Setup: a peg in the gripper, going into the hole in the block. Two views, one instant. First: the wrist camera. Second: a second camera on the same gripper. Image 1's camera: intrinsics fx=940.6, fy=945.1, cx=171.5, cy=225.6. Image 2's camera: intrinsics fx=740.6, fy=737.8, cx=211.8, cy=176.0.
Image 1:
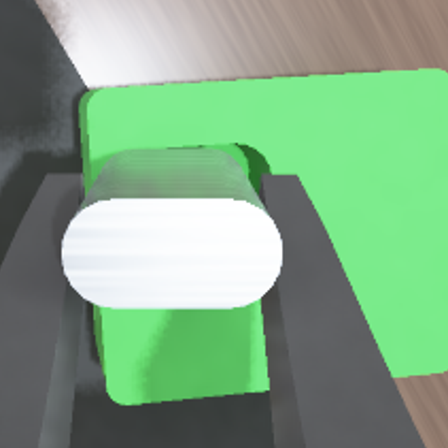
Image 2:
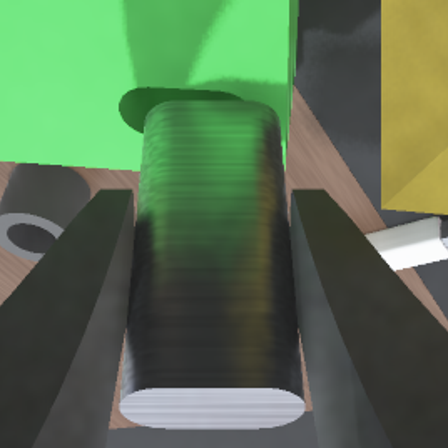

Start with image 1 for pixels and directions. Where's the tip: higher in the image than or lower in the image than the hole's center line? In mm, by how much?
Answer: 0 mm
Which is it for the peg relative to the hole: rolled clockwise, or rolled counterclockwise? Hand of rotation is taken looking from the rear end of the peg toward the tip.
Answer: clockwise
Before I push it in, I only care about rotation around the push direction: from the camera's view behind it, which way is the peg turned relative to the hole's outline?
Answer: Clockwise
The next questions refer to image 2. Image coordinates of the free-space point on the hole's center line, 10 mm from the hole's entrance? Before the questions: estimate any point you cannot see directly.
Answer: [178, 150]
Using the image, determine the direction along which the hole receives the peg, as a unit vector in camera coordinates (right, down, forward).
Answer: [0.14, -0.76, 0.63]
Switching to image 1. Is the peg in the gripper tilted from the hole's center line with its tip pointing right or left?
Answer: right
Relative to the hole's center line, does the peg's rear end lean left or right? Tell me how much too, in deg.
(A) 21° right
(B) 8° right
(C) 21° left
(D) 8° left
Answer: D
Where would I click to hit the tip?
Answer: [171, 185]
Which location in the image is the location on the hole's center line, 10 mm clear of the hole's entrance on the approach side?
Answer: [209, 189]
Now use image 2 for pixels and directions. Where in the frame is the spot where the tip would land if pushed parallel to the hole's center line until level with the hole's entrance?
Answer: [213, 118]
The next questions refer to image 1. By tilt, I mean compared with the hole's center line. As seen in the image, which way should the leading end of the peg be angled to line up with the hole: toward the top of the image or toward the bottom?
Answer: bottom
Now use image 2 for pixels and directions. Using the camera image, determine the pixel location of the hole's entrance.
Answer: [186, 115]
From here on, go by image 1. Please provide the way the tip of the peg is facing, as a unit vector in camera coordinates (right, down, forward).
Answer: [0.00, -0.18, 0.98]
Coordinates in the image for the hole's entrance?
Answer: [200, 184]
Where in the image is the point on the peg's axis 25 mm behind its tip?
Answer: [171, 206]
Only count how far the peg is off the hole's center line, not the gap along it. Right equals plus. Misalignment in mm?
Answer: -6 mm
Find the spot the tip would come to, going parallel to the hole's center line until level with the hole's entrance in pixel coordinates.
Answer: [170, 184]
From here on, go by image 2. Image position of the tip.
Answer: [212, 125]
